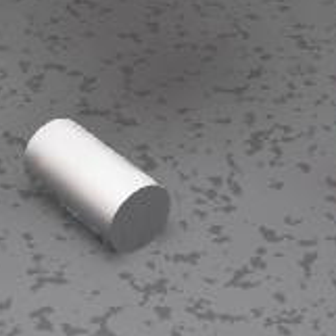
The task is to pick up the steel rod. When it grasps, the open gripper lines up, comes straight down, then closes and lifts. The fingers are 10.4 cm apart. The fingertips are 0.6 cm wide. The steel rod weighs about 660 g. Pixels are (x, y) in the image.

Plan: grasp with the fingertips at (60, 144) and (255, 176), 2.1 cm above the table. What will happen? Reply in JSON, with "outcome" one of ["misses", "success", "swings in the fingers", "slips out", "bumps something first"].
{"outcome": "bumps something first"}
